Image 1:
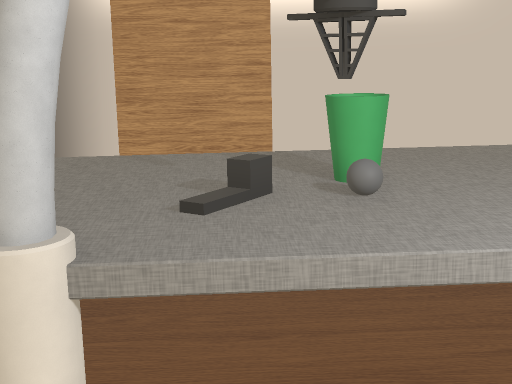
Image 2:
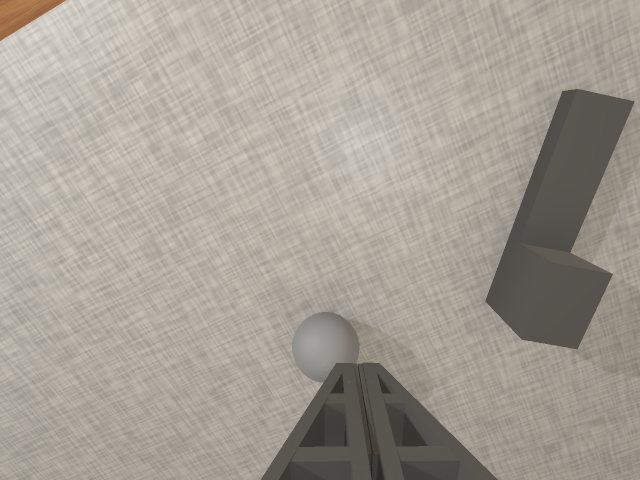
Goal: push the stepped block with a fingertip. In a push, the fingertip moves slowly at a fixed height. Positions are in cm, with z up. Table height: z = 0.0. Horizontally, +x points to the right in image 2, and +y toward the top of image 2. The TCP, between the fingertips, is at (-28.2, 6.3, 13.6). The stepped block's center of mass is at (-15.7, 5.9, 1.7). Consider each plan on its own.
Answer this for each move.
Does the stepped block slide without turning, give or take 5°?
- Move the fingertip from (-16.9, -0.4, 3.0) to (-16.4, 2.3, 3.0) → Yes
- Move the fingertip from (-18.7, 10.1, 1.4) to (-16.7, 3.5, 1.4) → No
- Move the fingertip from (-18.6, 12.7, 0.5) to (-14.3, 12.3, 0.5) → No
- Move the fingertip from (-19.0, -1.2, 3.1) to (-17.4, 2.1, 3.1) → Yes
